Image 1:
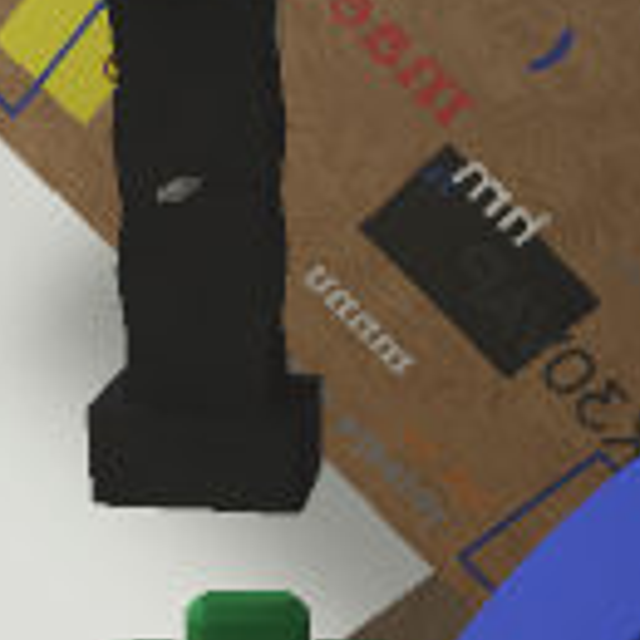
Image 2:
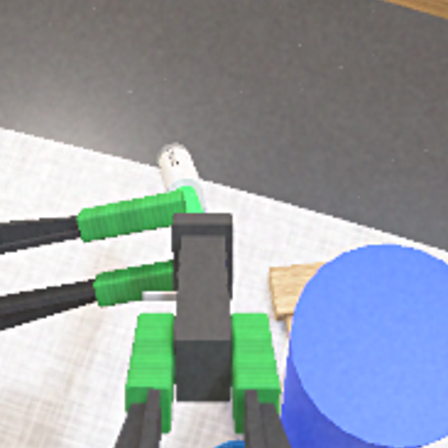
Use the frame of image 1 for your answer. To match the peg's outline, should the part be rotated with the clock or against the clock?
against
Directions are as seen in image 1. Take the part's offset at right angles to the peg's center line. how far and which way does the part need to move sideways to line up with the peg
4.2 mm right
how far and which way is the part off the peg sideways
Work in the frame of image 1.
4.2 mm left
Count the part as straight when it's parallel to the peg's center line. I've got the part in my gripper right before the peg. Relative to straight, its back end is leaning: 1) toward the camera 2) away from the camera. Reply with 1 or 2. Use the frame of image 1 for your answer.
1
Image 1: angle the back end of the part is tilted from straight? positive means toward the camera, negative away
+6°
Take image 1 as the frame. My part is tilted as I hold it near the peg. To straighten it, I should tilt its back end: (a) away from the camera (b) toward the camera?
a
